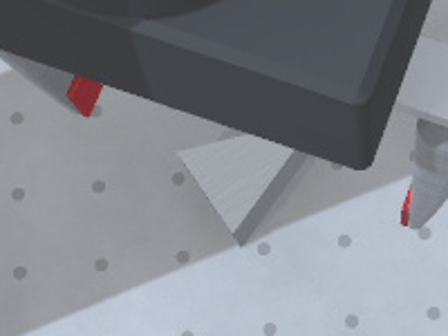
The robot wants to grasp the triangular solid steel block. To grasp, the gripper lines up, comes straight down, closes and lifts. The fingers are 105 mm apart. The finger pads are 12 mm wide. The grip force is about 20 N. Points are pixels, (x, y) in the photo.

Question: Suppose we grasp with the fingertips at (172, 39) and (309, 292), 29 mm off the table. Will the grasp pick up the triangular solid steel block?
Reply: No.
